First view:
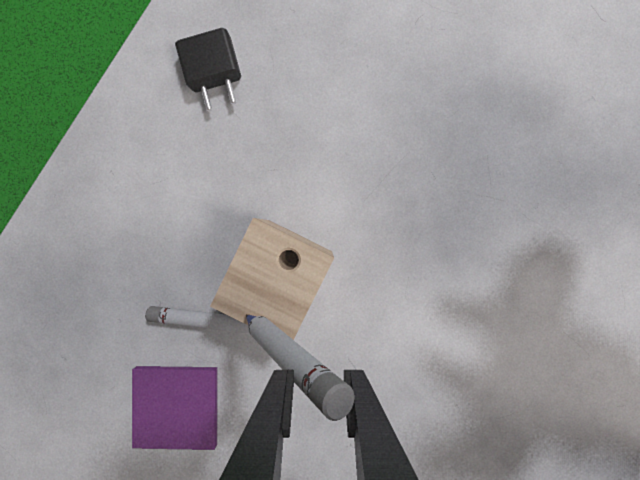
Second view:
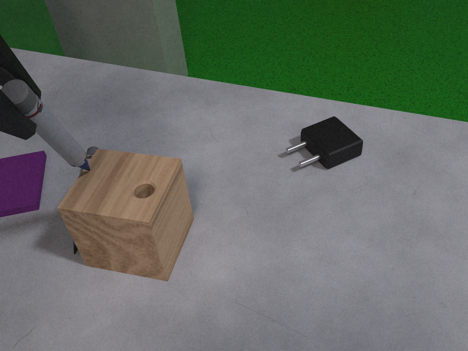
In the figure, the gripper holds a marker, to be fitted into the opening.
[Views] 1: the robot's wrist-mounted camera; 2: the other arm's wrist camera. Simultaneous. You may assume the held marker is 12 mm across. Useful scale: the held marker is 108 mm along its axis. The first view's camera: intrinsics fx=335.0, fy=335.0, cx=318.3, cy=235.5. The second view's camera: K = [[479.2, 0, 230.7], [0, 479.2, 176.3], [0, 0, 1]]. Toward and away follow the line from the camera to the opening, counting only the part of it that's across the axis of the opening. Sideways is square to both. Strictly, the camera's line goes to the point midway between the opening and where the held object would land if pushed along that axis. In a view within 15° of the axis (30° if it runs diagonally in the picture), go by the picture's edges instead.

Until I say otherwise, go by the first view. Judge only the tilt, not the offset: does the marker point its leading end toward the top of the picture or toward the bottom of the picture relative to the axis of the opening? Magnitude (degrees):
up, 2°
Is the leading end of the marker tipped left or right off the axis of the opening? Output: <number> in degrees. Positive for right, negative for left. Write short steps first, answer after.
Leading end at (246, 315)
50 mm back along its center line: (275, 342)
If it were straight, that would be at (221, 343)
The difference has a component of 51.8 px right
At about 2.16 px/mm, that's 51.8 / 2.16 = 24.0 mm
Its tail end leans asin(24.0 / 50) = 29° that way, so its leading end points left
Answer: -29
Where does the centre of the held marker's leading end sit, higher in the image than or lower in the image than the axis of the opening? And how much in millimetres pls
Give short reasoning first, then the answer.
Leading end at (246, 315), opening at (288, 260)
Gap along the axis ≈ 2.1 mm
Pushed straight in, it lands at (247, 314)
Its miss has a component of 54.2 px toward the bottom of the picture
Scale that way ≈ 1.64 px/mm
Offset = 54.2 / 1.64 = 33.0 mm
Answer: lower, 33.0 mm
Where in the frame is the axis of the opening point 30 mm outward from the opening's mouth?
(282, 265)
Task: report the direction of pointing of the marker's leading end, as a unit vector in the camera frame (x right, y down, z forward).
[-0.46, -0.05, 0.88]
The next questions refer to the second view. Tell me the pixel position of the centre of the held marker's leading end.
(89, 170)
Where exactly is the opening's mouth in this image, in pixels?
(143, 189)
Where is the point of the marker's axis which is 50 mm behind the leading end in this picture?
(61, 141)
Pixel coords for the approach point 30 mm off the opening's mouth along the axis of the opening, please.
(132, 152)
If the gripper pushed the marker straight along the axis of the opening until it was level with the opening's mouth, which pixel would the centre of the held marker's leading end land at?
(90, 172)
